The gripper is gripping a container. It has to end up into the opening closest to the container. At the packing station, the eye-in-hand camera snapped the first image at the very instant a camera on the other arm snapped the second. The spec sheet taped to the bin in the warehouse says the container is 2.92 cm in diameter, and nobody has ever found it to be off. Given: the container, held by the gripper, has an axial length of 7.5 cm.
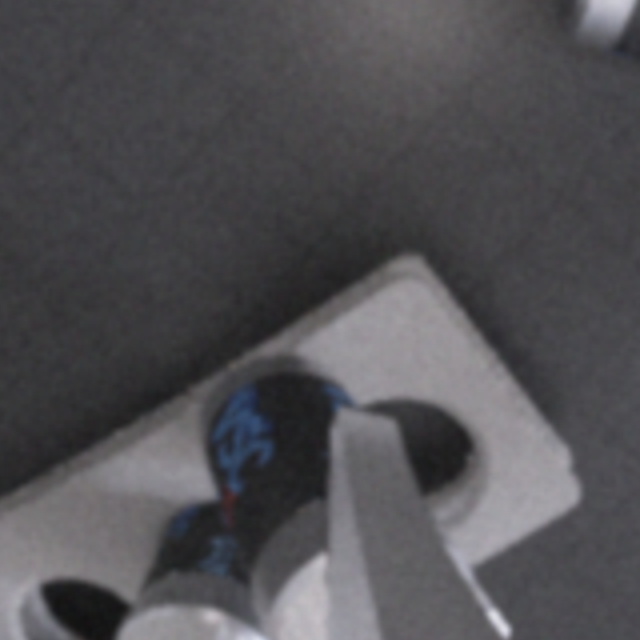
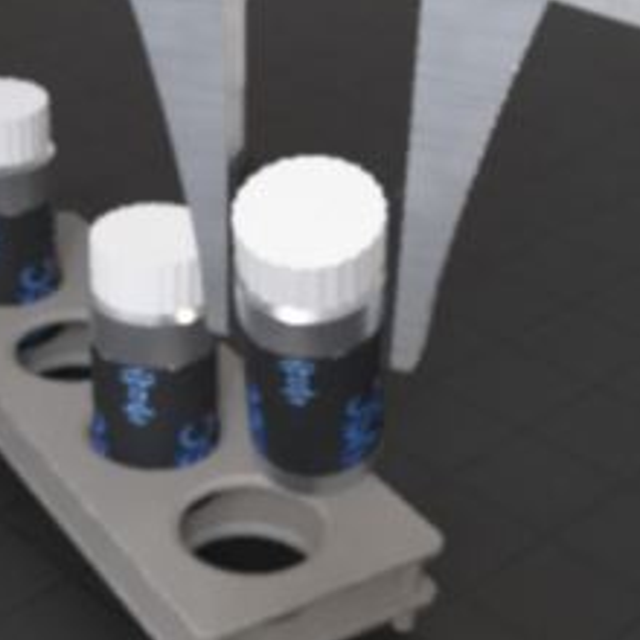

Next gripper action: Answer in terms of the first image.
Tilt the container's back end 20.3 deg left, pivoting on its leading end. Shift the container 2.5 cm right and 1.0 cm away from the camera. Then push it straight in.
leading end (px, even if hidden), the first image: (273, 418)
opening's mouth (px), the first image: (399, 471)
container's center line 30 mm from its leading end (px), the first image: (314, 501)
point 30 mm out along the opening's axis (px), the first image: (397, 550)
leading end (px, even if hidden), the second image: (316, 446)
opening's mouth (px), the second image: (251, 523)
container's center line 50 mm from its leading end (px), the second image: (311, 301)
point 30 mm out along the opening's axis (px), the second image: (256, 407)
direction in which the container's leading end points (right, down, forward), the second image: [0.12, 0.54, 0.83]
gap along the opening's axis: 0.5 cm
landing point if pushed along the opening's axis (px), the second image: (315, 462)
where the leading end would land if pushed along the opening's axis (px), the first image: (277, 409)
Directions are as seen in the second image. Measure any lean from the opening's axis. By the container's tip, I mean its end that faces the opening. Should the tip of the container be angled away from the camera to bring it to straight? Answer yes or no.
no
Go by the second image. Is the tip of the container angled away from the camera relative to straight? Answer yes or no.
yes
